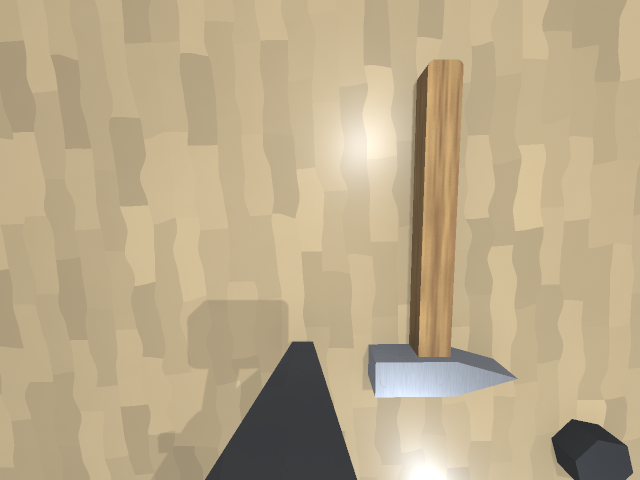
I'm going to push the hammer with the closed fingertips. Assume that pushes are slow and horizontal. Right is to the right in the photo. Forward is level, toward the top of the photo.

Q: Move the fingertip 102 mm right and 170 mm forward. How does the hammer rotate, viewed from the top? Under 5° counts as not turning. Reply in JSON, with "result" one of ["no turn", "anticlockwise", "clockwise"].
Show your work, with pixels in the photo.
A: The push goes from [302, 345] to [471, 72].
In the photo, it goes mostly up.
The center of mass is at [426, 351]. Projected to the push's height, it's at [422, 346].
The push's line passes left of the center of mass.
Pushing up, left of the center of mass, turns it clockwise.
Answer: {"result": "clockwise"}

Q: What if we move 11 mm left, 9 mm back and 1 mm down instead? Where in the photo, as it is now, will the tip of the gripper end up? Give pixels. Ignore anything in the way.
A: [285, 358]

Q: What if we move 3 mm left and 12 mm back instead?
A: [298, 363]

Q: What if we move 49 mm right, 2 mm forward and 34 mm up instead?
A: [392, 374]
